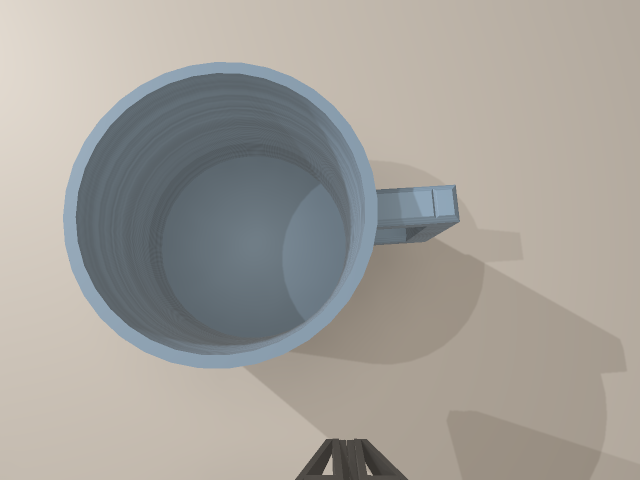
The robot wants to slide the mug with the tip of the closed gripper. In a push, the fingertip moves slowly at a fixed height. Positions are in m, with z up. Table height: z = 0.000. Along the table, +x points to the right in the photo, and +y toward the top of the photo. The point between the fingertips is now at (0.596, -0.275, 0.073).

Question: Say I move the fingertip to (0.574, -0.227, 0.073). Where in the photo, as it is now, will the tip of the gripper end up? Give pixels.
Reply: (270, 271)

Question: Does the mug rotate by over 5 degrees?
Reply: No.
